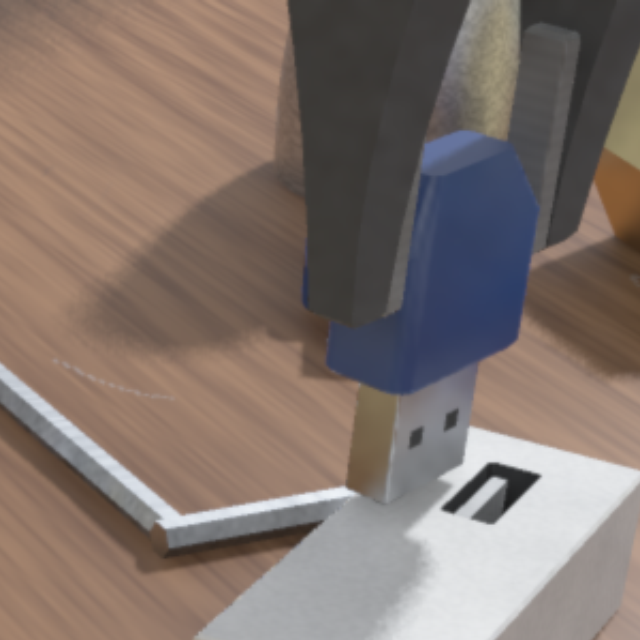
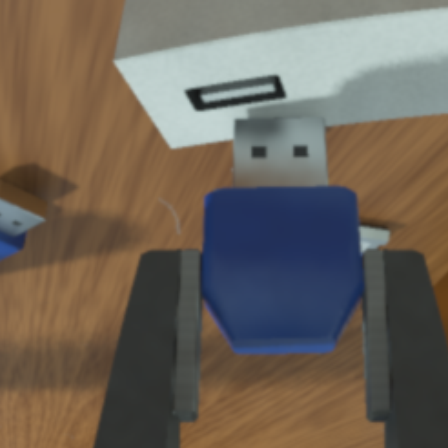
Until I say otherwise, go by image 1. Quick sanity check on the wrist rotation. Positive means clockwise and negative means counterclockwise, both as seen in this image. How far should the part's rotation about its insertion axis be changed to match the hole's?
-13.1°

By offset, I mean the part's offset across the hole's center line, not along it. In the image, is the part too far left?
Yes
